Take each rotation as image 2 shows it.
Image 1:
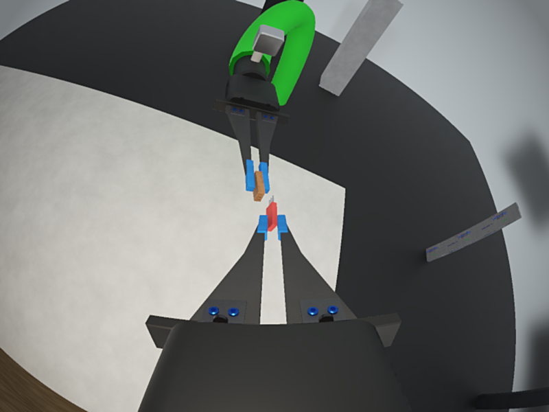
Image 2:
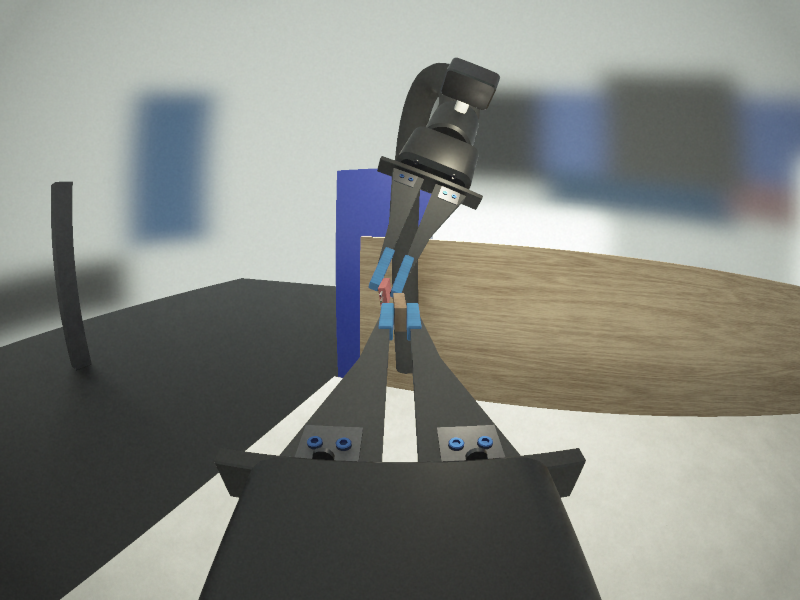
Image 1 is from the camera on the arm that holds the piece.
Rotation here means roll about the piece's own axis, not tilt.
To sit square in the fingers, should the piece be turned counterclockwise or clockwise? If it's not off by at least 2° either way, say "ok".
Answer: Clockwise
